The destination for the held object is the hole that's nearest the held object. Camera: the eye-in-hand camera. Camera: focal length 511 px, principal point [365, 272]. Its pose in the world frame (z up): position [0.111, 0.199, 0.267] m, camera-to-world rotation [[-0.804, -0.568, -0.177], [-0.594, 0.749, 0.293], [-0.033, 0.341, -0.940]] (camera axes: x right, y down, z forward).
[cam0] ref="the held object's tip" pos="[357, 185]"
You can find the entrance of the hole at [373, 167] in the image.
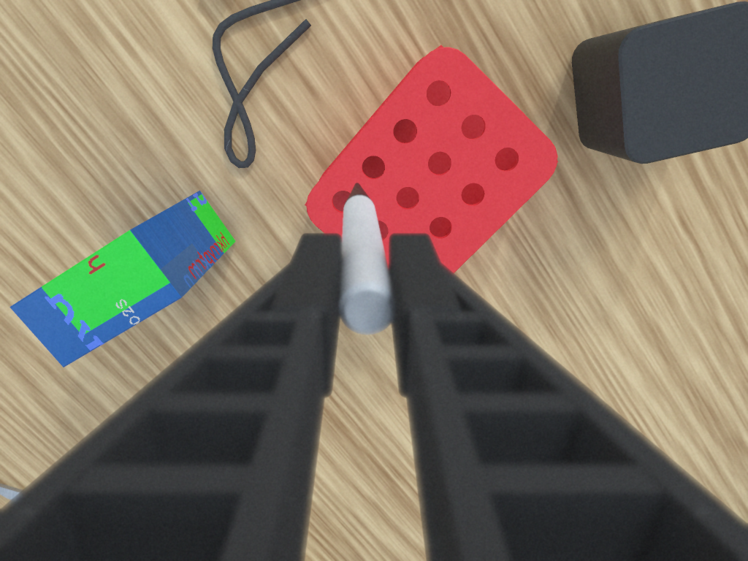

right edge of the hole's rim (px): [385, 167]
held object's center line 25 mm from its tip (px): [358, 198]
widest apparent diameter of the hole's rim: 23 px
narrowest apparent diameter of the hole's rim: 23 px
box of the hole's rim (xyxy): [361, 155, 385, 179]
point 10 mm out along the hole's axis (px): [373, 171]
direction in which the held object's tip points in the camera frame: [-0.03, -0.34, 0.94]
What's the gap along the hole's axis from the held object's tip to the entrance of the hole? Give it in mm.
Can't tell exactly from nearly end-on: probably 21 to 45 mm. A look from the side would settle it.
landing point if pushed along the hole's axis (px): [360, 173]
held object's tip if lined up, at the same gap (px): [372, 178]
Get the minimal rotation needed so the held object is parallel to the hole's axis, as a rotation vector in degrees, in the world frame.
[-2, 3, 0]
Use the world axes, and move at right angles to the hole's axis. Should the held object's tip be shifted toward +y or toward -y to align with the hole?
-y
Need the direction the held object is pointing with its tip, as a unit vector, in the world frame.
[0.05, 0.04, -1.00]
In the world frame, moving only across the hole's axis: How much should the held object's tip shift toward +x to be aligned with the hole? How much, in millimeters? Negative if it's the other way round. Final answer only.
-2.9
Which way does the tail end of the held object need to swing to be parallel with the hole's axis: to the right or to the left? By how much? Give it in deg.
4° left
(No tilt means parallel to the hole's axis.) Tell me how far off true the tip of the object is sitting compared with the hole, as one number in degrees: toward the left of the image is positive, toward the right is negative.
4°
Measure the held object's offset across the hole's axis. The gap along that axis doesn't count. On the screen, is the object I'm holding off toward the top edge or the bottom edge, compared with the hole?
bottom
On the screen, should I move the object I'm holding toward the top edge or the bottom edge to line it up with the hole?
top
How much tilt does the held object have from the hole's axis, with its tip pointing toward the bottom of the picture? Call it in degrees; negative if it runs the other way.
0
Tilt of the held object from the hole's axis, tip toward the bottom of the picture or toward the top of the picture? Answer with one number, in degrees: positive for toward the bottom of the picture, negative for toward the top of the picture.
0
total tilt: 4°
